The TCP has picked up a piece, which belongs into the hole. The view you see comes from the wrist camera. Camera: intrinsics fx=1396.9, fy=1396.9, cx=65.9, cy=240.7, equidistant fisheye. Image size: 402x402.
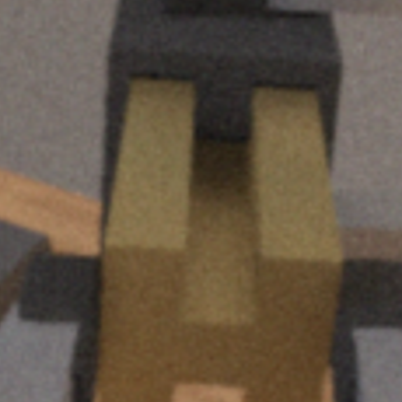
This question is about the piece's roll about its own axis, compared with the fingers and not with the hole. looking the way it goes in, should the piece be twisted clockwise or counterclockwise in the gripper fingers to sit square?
counterclockwise
